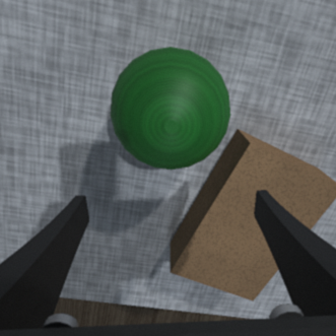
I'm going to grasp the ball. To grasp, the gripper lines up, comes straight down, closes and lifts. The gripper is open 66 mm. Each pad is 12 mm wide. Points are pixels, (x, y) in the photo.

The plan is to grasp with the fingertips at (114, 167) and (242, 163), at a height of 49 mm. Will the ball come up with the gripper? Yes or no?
No
